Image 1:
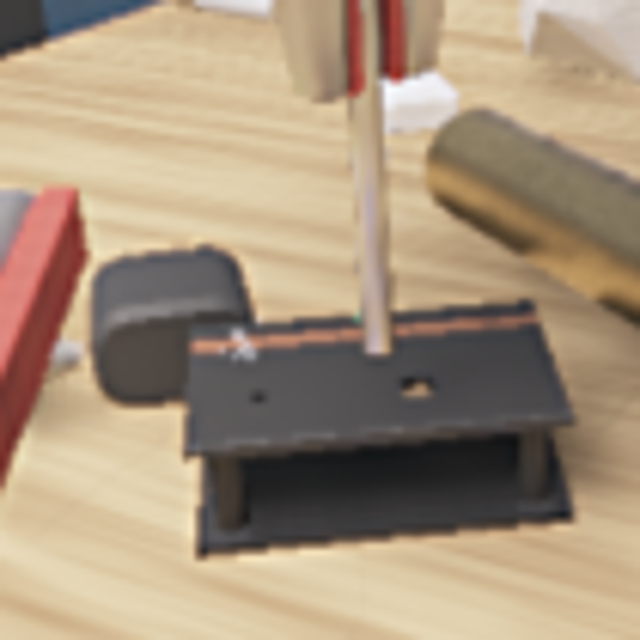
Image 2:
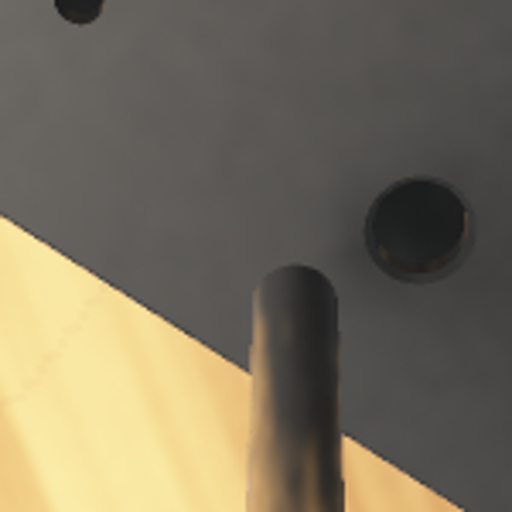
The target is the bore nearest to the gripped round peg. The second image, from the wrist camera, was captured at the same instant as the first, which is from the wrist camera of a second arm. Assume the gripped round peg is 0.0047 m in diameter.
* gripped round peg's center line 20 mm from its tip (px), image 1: (372, 222)
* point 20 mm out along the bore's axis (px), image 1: (410, 260)
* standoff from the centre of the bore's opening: 8.4 mm
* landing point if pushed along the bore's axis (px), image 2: (295, 244)
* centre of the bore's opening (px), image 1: (417, 383)
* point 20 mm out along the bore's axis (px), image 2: (437, 372)
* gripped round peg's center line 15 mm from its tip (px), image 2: (295, 421)
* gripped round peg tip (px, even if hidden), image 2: (295, 300)
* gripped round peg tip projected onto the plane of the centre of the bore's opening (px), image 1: (382, 402)
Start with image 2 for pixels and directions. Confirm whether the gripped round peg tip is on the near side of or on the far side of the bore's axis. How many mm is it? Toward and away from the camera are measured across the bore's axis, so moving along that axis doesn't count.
0.3 mm to the far side
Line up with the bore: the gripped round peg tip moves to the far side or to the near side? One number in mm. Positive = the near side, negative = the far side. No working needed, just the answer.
0.3
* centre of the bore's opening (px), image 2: (420, 230)
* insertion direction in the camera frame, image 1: [0.03, 0.91, 0.42]
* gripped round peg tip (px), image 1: (379, 350)
